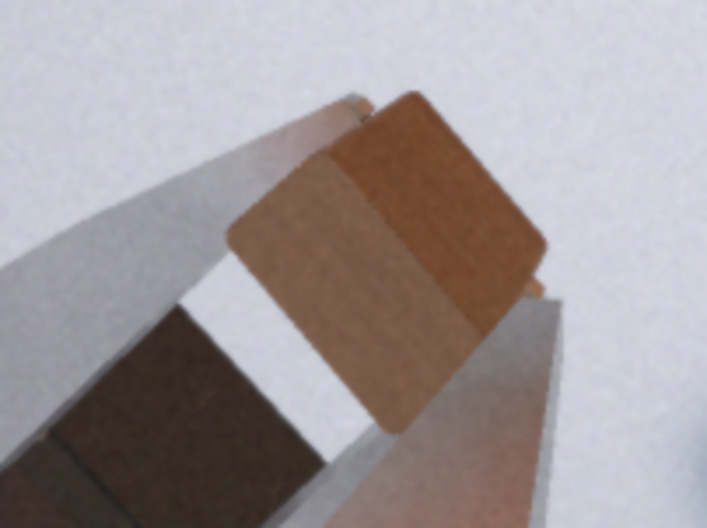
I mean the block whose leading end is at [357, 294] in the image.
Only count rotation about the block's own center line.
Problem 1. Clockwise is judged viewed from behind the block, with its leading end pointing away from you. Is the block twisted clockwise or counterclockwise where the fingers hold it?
counterclockwise
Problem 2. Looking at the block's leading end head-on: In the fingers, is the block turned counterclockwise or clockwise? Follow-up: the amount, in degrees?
clockwise, 3°
